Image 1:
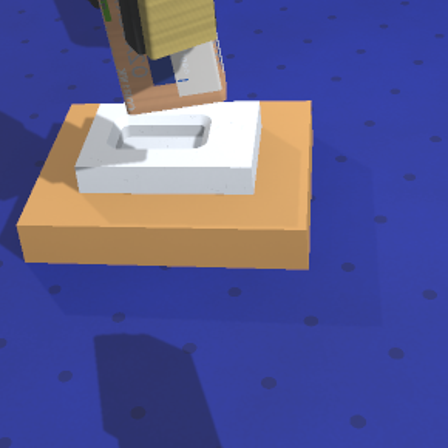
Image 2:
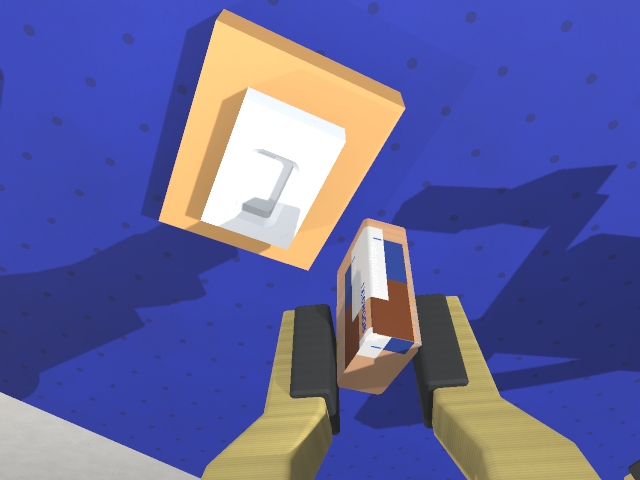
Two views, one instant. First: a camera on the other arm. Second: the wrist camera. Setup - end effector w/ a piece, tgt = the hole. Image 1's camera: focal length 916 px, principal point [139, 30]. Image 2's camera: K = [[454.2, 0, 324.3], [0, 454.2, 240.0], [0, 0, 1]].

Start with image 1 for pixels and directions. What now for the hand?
Tilt the piece's rear end 5° right, pivoting on its leading end. Turn it 7° clockwise, as seen from its rear end. Shift the piece 5 mm left and 27 mm away from the camera. Then push it straight in.

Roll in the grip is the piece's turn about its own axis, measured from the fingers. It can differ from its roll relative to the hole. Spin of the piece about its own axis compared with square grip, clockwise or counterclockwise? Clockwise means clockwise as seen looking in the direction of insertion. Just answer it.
clockwise

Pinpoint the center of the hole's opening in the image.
[159, 131]

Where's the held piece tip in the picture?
[177, 95]

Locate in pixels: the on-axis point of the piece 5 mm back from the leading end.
[172, 73]

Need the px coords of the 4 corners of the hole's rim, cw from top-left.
[122, 119], [204, 118], [199, 144], [113, 144]

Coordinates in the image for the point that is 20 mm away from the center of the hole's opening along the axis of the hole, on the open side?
[149, 58]

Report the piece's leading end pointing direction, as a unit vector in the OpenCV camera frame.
[0.21, 0.88, 0.43]

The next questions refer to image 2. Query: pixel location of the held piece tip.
[369, 252]

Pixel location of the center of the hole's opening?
[262, 190]

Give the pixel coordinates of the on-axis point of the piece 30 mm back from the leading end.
[376, 365]

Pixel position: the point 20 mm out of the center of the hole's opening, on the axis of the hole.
[254, 235]

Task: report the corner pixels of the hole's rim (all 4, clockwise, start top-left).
[256, 152], [294, 167], [268, 223], [232, 210]

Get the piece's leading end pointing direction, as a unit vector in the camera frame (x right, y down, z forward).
[0.03, -0.69, 0.72]

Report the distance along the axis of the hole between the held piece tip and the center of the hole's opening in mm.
26 mm

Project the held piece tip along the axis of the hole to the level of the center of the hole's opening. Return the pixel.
[362, 192]

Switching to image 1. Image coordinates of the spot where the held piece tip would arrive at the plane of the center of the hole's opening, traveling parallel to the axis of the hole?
[190, 198]
